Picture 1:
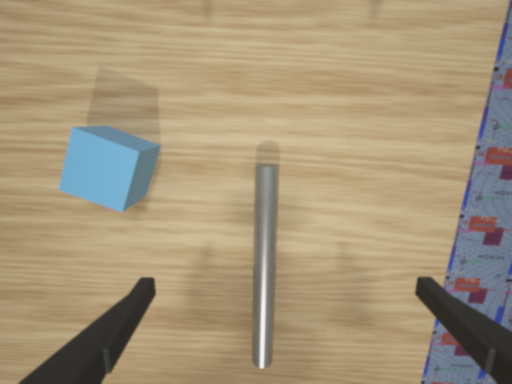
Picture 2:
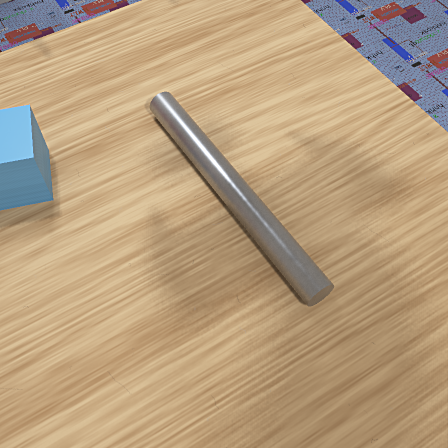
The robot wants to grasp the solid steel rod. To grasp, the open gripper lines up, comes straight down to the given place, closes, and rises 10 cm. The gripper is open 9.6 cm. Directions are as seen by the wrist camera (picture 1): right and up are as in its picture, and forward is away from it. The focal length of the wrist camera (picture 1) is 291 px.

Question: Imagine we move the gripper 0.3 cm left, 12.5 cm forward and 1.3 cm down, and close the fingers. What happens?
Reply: It's held firmly, and lifts cleanly.

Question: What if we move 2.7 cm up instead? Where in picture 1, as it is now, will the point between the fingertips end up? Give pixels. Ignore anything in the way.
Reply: (285, 211)

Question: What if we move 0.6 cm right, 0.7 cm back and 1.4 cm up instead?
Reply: (305, 251)

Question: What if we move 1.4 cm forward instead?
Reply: (281, 275)

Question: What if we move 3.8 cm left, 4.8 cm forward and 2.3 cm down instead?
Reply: (204, 299)
